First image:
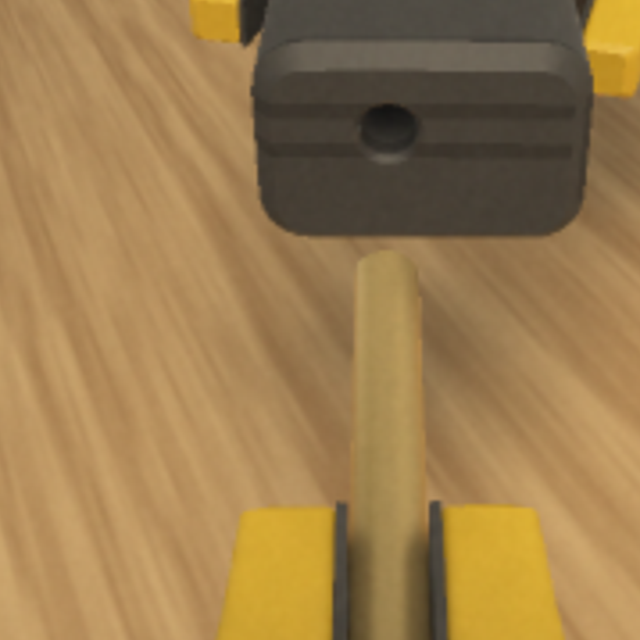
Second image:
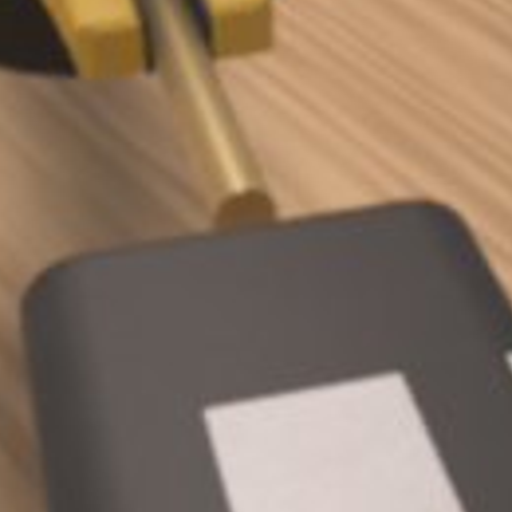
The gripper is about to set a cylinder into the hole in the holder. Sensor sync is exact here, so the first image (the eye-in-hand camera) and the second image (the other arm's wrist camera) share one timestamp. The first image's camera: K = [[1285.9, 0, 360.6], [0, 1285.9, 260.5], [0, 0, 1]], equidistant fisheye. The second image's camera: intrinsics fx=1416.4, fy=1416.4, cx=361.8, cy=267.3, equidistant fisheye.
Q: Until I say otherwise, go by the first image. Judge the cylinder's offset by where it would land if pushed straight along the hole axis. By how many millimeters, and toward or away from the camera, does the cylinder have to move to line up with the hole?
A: 4 mm toward the camera.

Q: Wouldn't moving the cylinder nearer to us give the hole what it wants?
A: Yes

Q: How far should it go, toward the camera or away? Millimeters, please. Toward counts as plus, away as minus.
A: +4 mm
